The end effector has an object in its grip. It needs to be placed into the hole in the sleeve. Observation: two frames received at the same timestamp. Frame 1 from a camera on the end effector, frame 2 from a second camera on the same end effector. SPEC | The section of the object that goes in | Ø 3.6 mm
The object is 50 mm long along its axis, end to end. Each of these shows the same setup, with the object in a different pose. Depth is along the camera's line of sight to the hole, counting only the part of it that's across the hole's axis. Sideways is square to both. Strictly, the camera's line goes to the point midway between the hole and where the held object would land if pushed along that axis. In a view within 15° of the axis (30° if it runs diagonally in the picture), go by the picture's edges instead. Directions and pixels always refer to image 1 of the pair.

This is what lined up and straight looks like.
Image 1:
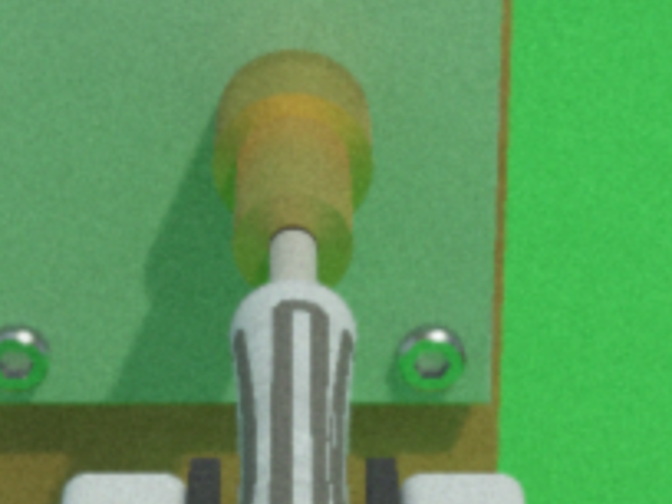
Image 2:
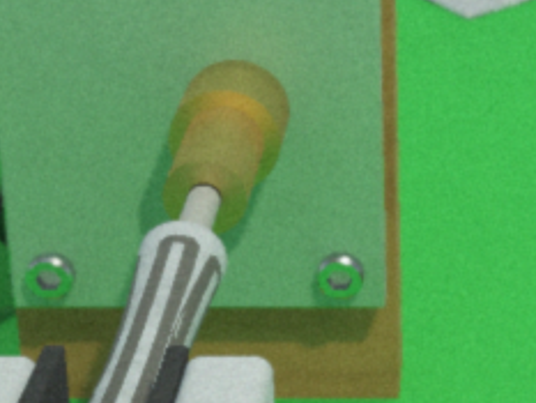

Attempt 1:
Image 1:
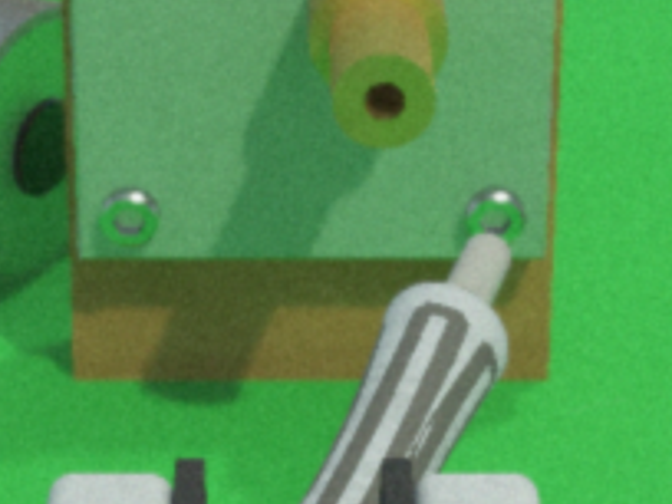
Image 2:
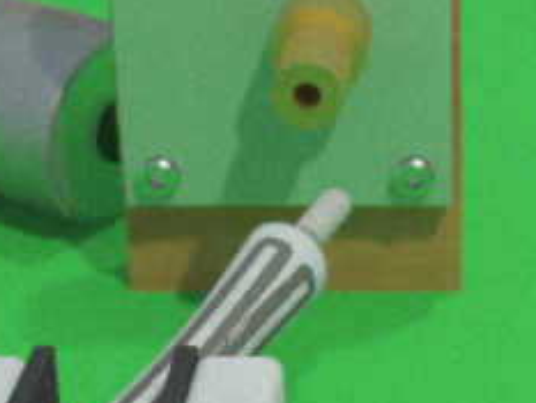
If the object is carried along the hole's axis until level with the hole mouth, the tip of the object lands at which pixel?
x=459, y=84
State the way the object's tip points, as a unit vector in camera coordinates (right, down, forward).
[0.33, -0.30, 0.90]
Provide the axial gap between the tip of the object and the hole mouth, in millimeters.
30 mm

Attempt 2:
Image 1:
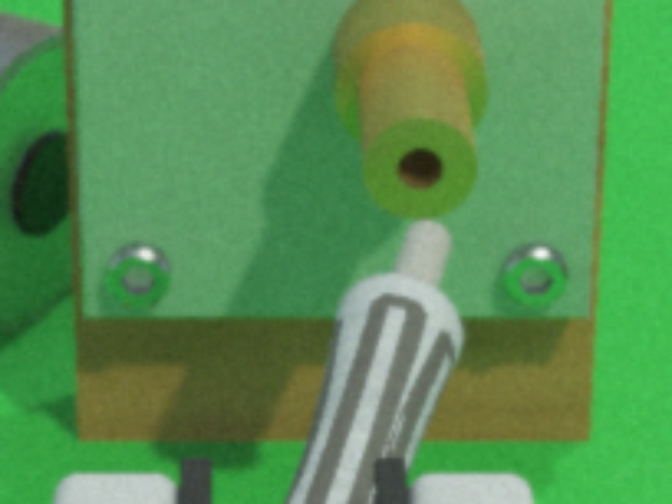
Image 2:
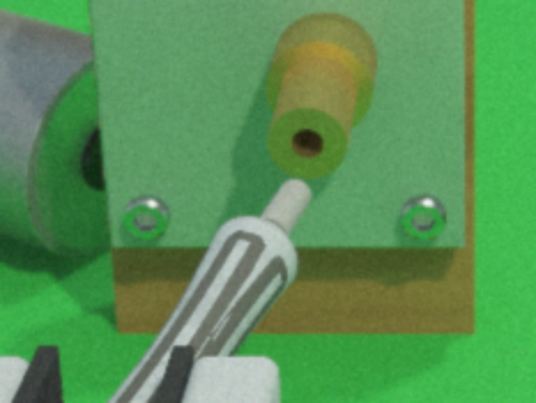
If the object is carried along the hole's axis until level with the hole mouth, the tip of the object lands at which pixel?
x=420, y=169
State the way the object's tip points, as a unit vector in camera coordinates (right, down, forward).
[0.22, -0.32, 0.92]
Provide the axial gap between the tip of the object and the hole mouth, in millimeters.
11 mm

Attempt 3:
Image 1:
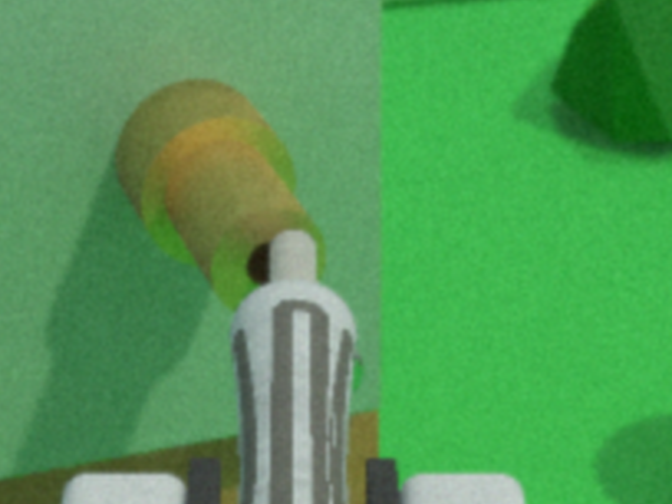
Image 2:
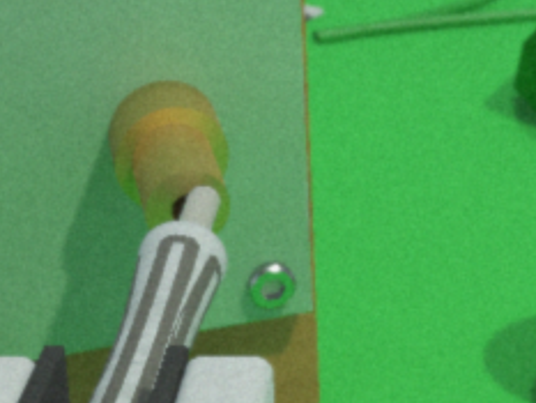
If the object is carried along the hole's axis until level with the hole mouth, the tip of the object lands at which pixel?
x=290, y=245
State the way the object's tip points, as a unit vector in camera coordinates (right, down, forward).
[0.00, -0.29, 0.96]
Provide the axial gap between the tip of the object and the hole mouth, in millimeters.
1 mm

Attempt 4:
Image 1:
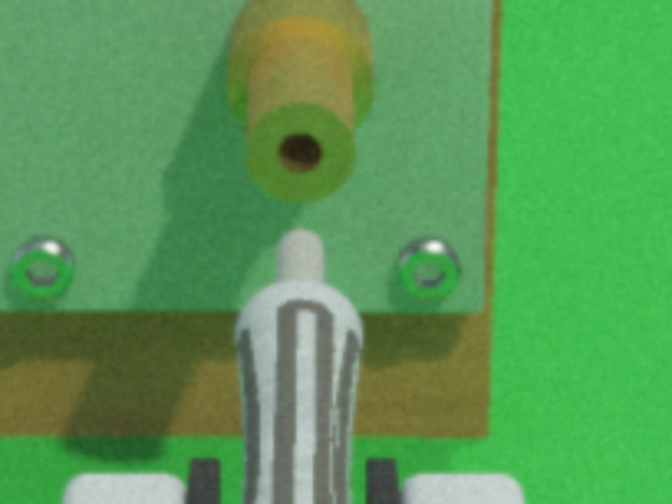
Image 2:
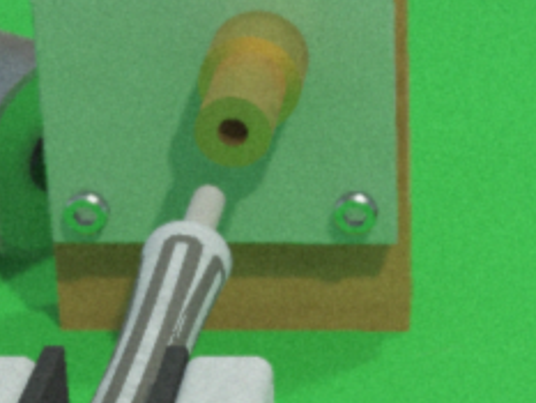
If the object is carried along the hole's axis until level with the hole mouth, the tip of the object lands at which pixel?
x=300, y=153
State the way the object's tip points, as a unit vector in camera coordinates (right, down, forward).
[0.01, -0.29, 0.96]
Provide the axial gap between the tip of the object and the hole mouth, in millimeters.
16 mm

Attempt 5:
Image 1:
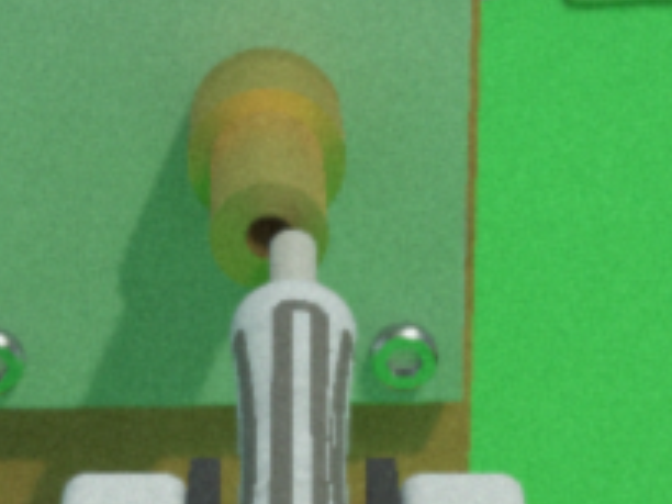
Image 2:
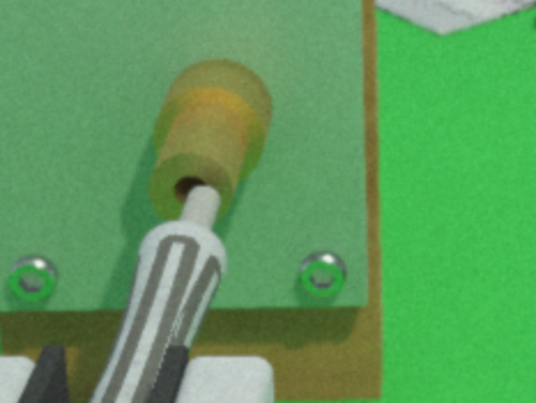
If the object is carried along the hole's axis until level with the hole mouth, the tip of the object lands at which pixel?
x=292, y=236
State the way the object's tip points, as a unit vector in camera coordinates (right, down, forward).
[0.00, -0.29, 0.96]
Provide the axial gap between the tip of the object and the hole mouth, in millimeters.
2 mm
